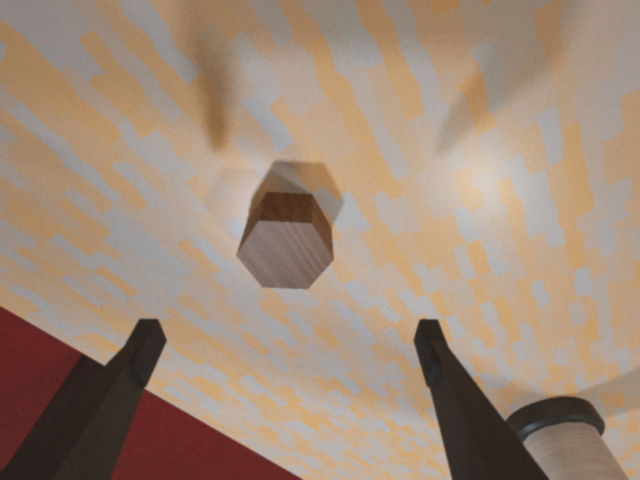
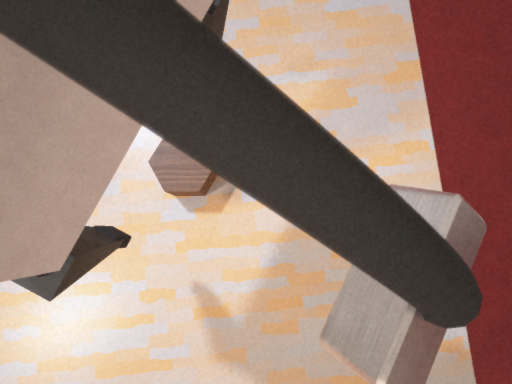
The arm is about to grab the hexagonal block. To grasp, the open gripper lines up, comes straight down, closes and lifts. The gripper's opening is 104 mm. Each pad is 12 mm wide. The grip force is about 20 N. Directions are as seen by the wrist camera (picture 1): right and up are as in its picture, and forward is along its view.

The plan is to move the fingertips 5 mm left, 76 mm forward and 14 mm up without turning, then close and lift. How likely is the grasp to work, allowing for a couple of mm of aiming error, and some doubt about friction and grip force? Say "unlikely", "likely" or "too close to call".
unlikely

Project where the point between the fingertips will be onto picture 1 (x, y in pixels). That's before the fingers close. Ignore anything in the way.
(293, 276)
